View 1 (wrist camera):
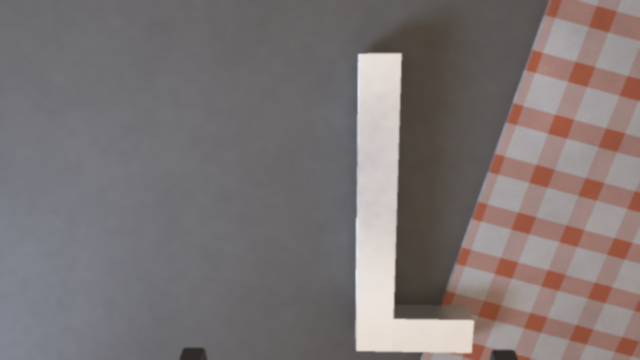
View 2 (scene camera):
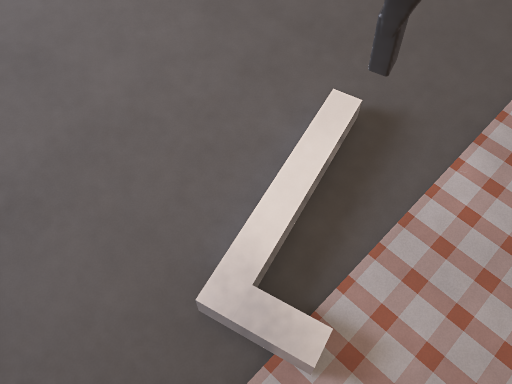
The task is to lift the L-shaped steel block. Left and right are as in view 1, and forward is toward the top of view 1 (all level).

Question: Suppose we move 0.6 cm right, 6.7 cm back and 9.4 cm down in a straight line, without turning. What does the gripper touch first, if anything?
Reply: Nothing
